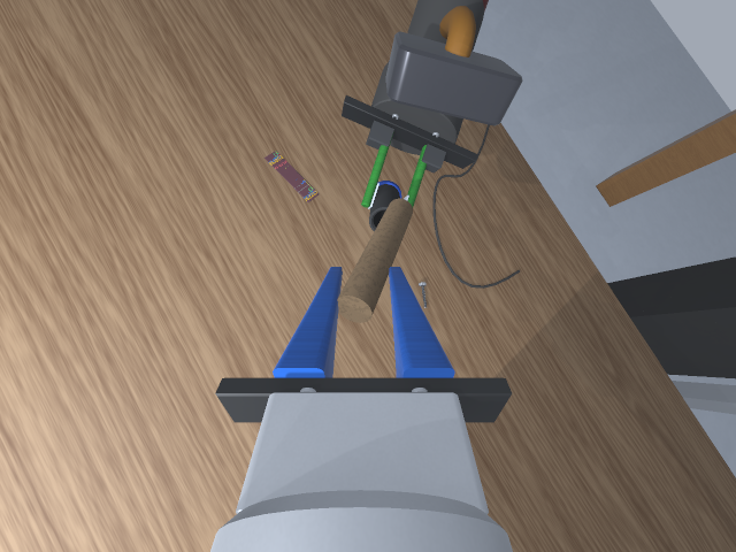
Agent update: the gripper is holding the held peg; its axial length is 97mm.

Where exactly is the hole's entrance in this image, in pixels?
(385, 222)

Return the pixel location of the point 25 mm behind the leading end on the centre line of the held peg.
(391, 228)

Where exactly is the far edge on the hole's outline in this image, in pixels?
(385, 232)

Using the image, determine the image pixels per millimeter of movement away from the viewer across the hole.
1.2

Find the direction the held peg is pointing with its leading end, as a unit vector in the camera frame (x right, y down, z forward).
[0.31, -0.64, 0.71]

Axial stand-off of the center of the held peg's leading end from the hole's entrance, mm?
6.6 mm

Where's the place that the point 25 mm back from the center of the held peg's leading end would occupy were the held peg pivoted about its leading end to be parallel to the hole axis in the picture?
(401, 229)

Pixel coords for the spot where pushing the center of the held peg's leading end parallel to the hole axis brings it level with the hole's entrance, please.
(400, 205)

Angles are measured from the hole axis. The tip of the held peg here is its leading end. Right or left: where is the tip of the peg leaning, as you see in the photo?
right

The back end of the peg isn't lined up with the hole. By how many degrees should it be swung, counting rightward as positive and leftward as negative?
+14°

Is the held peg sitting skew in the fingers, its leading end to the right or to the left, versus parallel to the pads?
right

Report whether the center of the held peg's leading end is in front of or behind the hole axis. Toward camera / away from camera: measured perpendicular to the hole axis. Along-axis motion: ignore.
in front

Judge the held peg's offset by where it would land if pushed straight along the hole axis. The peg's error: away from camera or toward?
Toward the camera.

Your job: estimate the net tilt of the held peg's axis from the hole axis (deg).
14

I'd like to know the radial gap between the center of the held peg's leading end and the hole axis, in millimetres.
17.1
